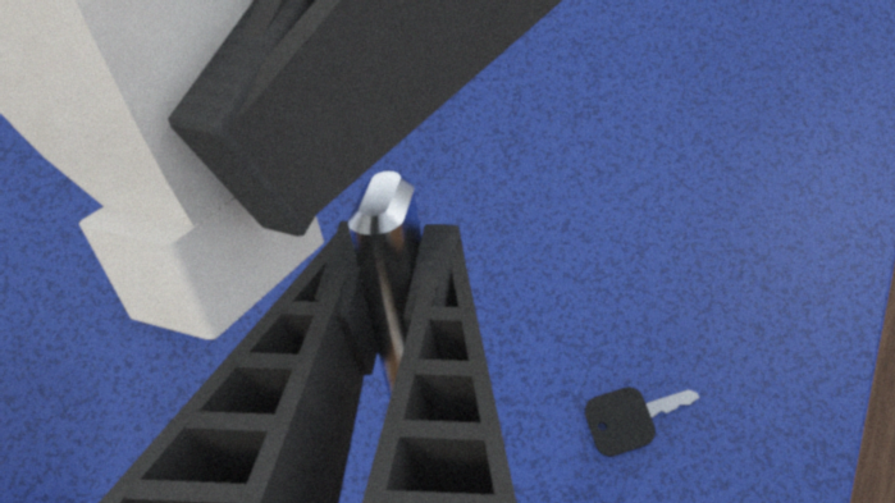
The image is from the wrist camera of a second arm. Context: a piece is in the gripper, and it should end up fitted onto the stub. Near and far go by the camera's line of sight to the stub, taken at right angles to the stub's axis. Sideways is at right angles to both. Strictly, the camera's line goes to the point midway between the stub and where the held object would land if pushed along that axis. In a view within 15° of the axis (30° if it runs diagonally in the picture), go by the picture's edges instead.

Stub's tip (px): (380, 192)

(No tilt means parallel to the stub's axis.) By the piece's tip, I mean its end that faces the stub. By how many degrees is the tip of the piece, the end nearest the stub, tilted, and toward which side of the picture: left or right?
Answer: 2° to the right

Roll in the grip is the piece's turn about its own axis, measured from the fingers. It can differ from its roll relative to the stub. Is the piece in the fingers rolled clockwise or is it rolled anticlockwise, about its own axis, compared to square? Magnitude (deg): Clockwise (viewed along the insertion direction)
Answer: 0 degrees
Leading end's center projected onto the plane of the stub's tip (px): (237, 288)

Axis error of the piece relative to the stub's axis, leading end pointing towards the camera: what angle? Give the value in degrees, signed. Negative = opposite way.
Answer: 2

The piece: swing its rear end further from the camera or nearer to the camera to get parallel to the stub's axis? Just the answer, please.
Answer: Nearer

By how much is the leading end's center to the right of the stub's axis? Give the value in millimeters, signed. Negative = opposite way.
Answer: -22

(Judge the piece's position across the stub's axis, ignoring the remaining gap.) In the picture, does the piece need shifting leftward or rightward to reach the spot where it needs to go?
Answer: It needs shifting rightward.

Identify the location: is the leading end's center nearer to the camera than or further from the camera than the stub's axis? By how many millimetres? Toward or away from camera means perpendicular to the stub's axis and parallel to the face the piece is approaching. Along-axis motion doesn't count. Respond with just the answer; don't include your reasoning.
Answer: 17 mm nearer

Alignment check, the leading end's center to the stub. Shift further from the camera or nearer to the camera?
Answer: Further
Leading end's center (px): (233, 278)

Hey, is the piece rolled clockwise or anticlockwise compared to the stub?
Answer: Clockwise
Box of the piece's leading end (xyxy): [127, 225, 327, 342]
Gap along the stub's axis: 2 mm
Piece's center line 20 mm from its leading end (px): (175, 136)
